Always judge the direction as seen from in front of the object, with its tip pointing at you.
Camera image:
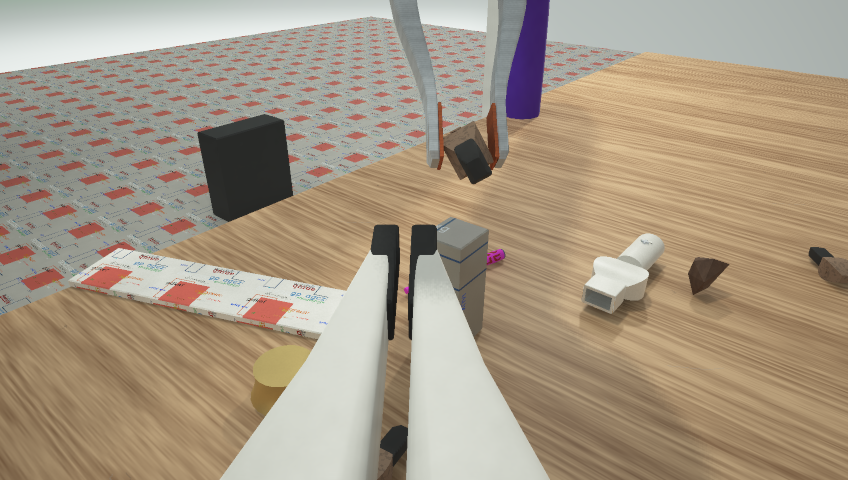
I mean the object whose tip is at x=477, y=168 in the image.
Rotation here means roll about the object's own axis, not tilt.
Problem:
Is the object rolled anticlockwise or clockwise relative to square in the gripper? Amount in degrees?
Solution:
Anticlockwise, 29.7°
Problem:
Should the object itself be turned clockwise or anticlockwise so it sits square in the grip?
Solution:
Clockwise
